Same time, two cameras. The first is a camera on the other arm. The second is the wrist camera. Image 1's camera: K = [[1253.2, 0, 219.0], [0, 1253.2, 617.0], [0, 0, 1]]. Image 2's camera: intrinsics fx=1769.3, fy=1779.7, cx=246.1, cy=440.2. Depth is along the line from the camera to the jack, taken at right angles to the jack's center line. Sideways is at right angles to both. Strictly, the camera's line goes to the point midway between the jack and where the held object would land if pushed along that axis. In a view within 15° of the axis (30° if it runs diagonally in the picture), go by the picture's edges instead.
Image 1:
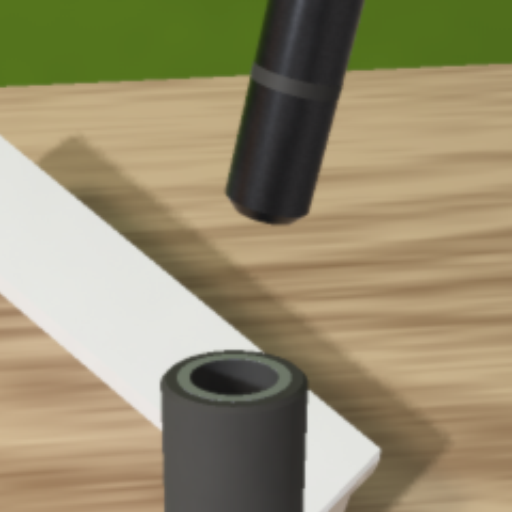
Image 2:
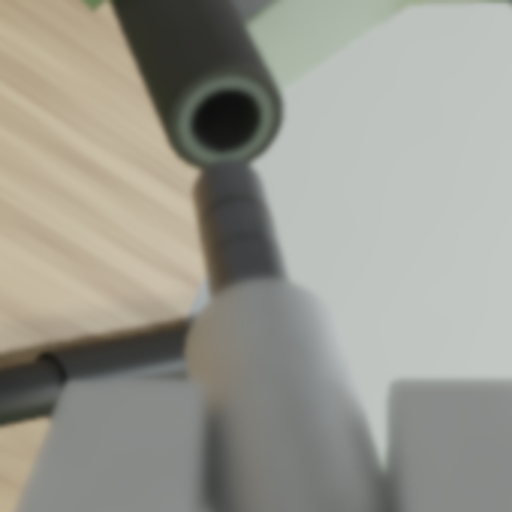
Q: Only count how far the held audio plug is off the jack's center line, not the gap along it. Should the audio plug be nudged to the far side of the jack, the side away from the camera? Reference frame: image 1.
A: No
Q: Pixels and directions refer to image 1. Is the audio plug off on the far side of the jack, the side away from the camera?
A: Yes
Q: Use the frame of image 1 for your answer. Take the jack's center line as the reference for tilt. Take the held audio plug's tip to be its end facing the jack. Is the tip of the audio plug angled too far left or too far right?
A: Too far left
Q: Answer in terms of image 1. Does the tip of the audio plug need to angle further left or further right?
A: Further right
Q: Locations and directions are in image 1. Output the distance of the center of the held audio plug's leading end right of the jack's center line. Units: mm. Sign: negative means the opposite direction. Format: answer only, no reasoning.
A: 2
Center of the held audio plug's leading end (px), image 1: (264, 214)
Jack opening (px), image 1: (234, 377)
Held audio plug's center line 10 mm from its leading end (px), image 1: (298, 71)
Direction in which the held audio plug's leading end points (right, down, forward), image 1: [-0.22, 0.81, 0.55]
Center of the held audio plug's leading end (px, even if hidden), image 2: (227, 188)
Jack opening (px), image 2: (226, 120)
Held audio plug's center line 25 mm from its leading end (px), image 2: (256, 319)
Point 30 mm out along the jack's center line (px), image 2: (315, 308)
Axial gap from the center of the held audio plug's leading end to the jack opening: 12 mm
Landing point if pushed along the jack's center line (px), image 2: (196, 120)
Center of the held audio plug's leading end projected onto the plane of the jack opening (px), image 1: (261, 367)
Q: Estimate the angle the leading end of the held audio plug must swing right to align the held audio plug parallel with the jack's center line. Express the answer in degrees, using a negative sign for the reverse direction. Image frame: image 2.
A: -4
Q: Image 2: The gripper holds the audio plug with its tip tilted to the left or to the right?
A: The tip is tilted to the right.
